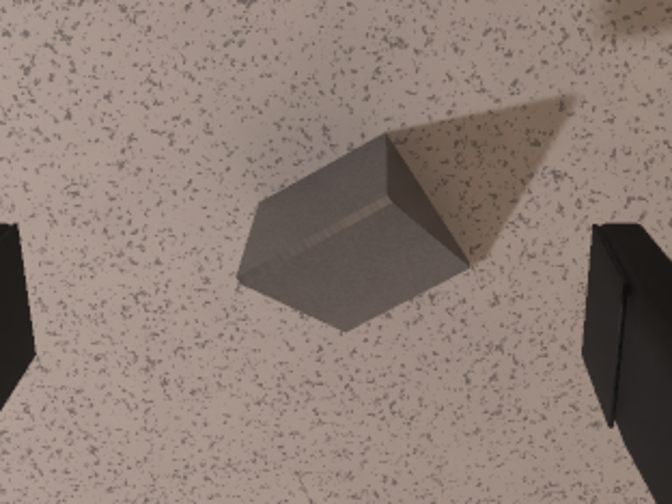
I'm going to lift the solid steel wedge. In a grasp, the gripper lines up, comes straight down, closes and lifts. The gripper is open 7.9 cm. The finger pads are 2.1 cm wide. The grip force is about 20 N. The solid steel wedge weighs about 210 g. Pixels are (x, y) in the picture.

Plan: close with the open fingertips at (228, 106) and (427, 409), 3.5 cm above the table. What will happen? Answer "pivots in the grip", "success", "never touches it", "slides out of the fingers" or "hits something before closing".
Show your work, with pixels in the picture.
Way in: clear.
Between the pads: nothing. They close 0.3 cm short of it.
Answer: never touches it
